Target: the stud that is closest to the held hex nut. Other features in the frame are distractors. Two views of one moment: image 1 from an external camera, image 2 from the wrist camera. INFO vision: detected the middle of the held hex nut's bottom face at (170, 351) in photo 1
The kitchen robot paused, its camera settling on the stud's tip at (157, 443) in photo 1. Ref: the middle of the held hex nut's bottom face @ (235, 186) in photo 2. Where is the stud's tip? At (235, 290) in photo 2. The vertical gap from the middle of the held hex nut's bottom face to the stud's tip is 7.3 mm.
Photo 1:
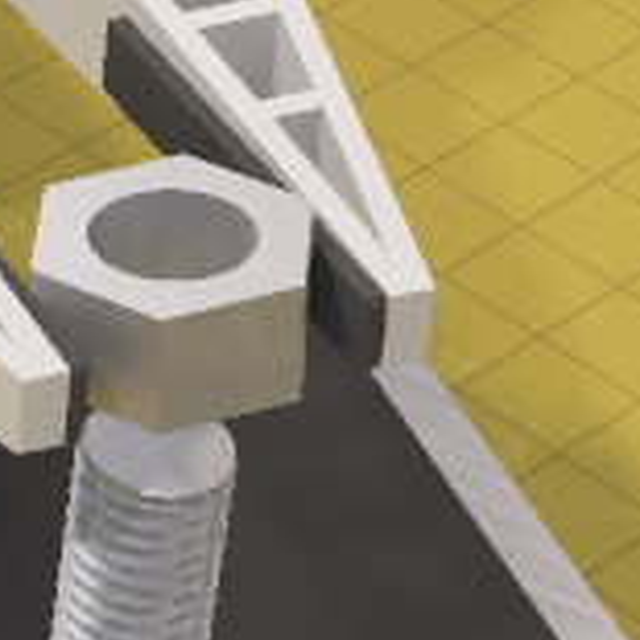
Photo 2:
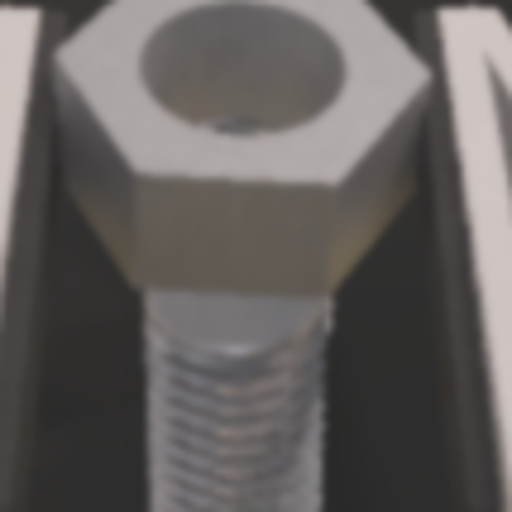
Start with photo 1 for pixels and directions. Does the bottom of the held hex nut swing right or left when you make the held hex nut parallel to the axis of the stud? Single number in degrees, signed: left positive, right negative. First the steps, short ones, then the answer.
Bottom at (170, 351)
10 mm back along its center line: (173, 213)
If it were straight, that would be at (188, 222)
The difference has a component of 16.8 px left
At about 17.05 px/mm, that's 16.8 / 17.05 = 1.0 mm
Its tail end leans asin(1.0 / 10) = 6° that way, so its bottom points right
Answer: 6

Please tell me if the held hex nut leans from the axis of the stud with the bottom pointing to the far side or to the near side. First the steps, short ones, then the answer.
If it were straight, the held hex nut would be seen about 51° from end-on
It's seen about 56° from end-on
Its tail end leans 56 - 51 = 5° to the far side, so its bottom points to the near side
Answer: Near side

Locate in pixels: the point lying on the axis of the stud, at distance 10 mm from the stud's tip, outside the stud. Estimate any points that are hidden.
(175, 318)

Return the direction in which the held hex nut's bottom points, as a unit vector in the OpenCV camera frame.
[0.07, 0.85, 0.52]

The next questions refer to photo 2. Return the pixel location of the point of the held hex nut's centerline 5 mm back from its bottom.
(239, 117)

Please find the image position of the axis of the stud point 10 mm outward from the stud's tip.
(235, 145)

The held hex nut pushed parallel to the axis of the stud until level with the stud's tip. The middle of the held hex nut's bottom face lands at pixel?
(235, 291)

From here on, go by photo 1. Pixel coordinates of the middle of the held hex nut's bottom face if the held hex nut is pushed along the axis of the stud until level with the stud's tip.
(157, 442)
